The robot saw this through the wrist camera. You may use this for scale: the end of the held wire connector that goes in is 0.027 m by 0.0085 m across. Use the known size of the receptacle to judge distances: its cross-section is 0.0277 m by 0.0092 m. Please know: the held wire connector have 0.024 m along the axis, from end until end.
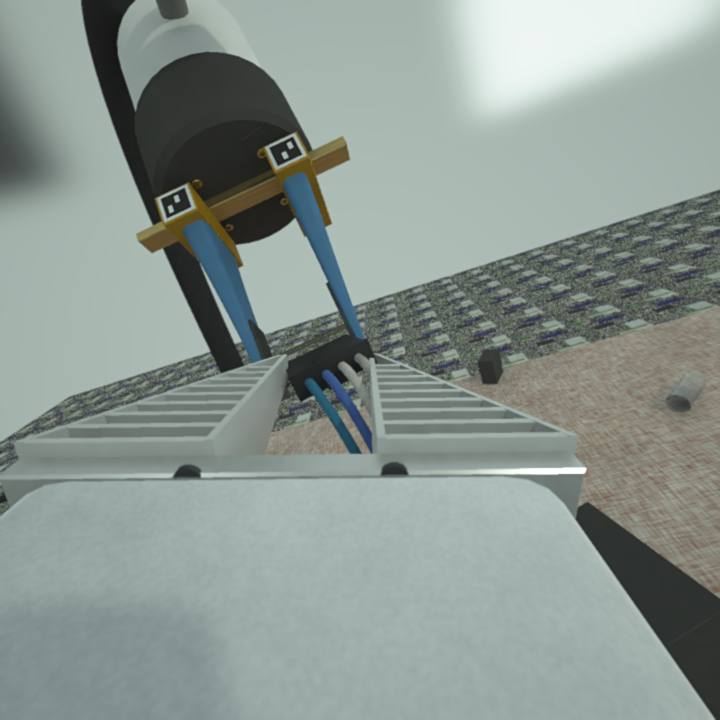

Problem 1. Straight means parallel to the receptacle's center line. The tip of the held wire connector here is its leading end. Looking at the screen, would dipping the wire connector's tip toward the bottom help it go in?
Yes
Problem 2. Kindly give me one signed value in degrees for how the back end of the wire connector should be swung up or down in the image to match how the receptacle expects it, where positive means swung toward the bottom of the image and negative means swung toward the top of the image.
-9°
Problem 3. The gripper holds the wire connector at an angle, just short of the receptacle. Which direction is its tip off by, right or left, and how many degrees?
Left, 18 degrees
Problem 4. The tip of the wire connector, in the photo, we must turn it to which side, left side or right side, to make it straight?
right
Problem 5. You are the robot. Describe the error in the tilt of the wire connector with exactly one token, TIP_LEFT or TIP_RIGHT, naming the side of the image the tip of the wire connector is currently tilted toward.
TIP_LEFT
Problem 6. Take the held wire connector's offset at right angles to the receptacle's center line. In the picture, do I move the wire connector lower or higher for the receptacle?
Move it lower in the picture.
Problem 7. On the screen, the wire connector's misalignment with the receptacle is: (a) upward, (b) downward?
(a) upward
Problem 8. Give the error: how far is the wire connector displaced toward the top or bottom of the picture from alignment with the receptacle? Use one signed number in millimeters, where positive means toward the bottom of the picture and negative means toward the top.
-1.5 mm
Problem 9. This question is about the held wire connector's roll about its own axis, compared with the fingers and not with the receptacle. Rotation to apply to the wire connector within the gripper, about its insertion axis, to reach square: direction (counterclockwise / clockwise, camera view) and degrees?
clockwise, 23°
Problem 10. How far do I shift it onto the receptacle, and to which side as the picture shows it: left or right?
3.0 mm to the left
